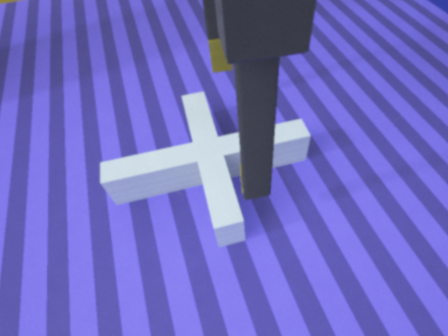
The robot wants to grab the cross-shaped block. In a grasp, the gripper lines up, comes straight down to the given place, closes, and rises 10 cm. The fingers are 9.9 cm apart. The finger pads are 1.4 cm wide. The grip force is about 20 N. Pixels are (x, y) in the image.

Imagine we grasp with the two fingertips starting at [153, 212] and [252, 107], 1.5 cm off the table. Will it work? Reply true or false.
true
